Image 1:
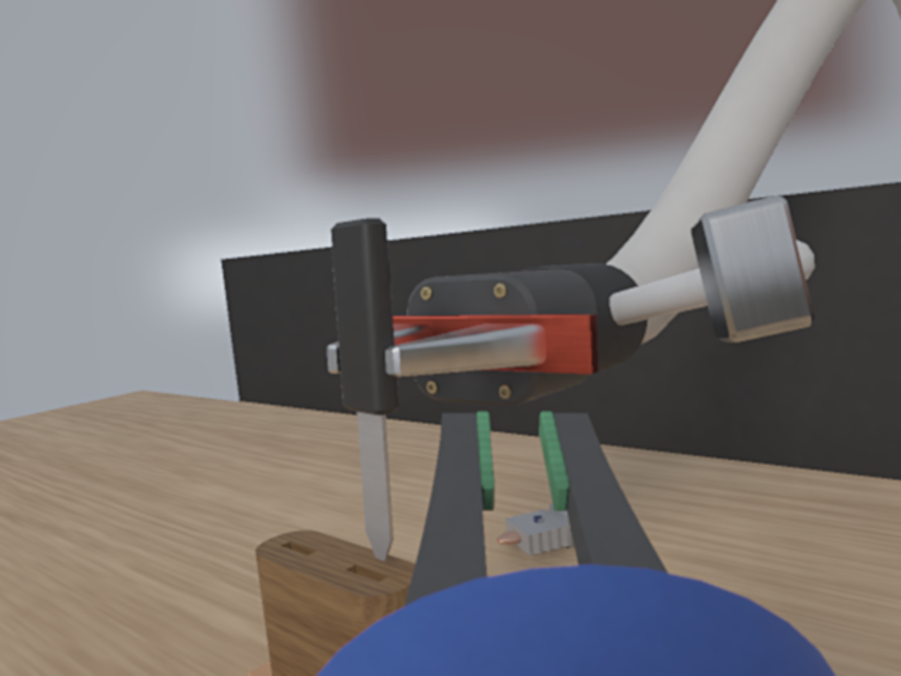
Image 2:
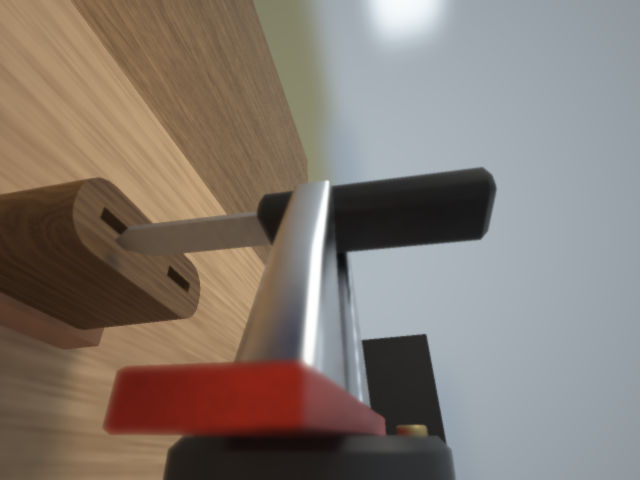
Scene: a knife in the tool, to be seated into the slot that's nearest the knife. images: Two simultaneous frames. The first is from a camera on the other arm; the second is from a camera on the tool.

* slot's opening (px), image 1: (366, 573)
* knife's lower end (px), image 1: (381, 559)
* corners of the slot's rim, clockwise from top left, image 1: (345, 569), (355, 564), (389, 576), (378, 582)
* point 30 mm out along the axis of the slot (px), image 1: (356, 482)
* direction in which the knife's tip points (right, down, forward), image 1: [0.06, 0.99, 0.09]
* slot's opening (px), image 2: (119, 227)
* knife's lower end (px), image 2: (120, 244)
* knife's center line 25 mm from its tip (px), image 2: (193, 236)
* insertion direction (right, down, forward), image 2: [-0.98, 0.13, 0.15]
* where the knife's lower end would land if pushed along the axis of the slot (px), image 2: (114, 245)
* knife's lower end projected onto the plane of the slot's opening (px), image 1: (381, 565)

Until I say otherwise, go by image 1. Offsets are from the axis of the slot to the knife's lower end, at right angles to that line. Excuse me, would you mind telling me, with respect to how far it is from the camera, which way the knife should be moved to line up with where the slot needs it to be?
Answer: Nearer the camera

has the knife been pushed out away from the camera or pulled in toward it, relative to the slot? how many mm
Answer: pushed out away from the camera, 4.4 mm

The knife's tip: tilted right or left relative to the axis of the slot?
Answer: left

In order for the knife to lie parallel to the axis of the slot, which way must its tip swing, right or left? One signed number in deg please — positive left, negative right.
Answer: -2

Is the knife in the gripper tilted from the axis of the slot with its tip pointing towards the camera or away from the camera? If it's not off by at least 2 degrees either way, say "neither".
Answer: neither

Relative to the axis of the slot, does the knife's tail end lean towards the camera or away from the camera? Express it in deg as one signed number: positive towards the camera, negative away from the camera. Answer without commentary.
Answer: -1

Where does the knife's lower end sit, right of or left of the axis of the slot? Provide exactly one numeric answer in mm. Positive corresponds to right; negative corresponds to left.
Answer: 5.0

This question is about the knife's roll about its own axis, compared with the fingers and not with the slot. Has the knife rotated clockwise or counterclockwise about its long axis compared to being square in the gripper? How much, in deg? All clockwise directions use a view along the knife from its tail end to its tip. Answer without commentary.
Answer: 10 degrees clockwise
